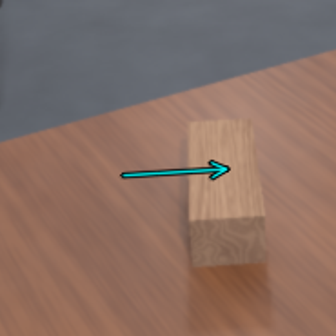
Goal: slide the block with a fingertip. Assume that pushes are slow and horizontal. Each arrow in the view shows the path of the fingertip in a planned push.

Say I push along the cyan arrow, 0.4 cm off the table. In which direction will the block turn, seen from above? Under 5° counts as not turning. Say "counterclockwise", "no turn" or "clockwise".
clockwise
